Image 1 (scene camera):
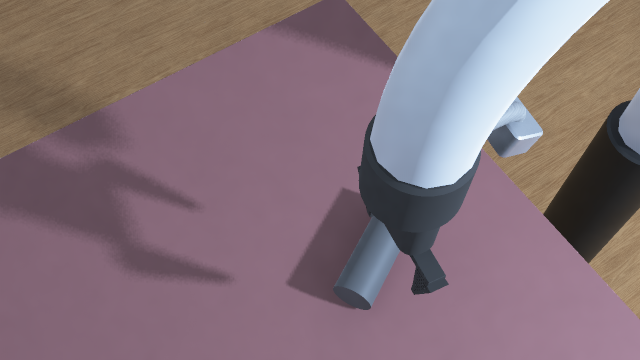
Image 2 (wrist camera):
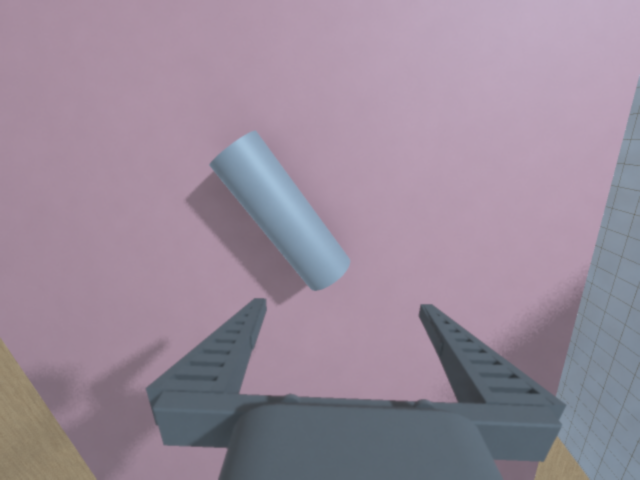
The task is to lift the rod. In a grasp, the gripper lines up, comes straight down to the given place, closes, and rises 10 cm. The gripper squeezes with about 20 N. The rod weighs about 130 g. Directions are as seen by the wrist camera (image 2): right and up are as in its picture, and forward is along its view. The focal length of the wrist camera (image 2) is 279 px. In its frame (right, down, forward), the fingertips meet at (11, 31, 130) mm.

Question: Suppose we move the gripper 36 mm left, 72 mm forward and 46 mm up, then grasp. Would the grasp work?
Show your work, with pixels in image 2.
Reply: Open fingertips: (235, 217) and (333, 221)
Their height above the table: 26 mm
Way in: clear.
The fingers overlap it by 14 mm from their tips.
They meet a corner or a slope.
That's too steep for friction to hold.
Answer: No

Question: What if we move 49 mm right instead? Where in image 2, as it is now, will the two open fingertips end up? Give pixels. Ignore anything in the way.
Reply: (370, 304) and (524, 309)

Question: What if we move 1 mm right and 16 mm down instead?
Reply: (269, 338) and (421, 344)

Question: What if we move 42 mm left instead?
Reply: (175, 304) and (328, 309)

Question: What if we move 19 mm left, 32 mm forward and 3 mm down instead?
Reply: (244, 296) and (366, 301)
